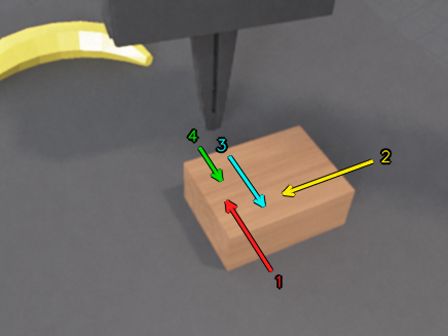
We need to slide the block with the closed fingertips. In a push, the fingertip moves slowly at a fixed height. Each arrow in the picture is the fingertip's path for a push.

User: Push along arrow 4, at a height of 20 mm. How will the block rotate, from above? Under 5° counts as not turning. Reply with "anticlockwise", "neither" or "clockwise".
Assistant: anticlockwise

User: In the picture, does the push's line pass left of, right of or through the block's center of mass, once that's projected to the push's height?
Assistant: Left of it

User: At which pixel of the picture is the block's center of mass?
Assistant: (265, 194)

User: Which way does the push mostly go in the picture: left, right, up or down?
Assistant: down

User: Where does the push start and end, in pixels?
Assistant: From (200, 148) to (220, 179)
